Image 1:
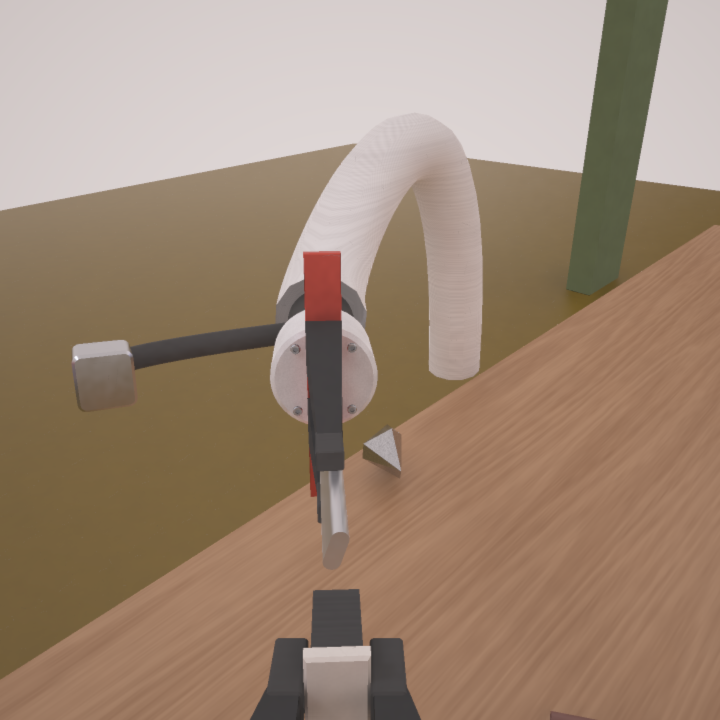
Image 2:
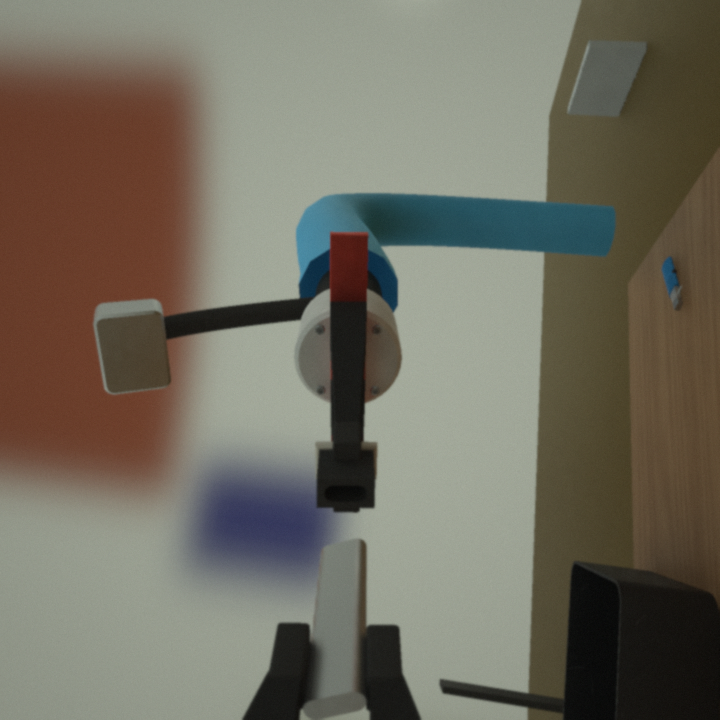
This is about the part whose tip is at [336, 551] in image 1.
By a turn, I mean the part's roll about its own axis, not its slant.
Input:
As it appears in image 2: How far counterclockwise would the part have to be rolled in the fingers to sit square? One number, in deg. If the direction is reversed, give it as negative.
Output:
-17.8
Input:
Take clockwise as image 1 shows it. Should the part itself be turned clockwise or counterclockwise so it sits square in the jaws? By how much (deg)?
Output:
17.8° counterclockwise
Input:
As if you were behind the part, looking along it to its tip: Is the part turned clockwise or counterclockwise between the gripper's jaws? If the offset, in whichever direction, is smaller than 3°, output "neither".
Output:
Counterclockwise
